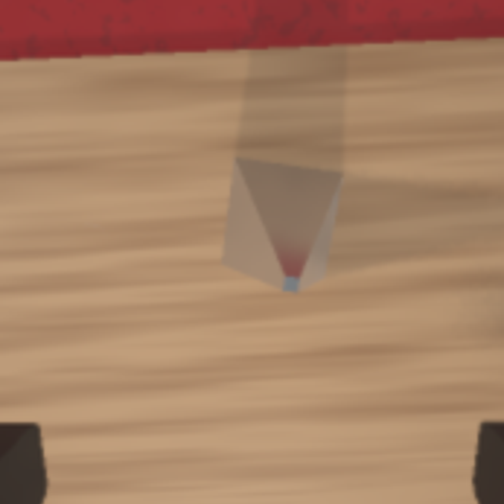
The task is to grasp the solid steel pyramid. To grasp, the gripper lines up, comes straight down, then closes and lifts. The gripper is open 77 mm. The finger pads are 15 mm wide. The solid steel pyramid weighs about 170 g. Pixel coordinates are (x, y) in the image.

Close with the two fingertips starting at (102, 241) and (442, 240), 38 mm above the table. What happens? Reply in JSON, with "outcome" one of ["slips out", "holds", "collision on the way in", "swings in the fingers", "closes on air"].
{"outcome": "holds"}
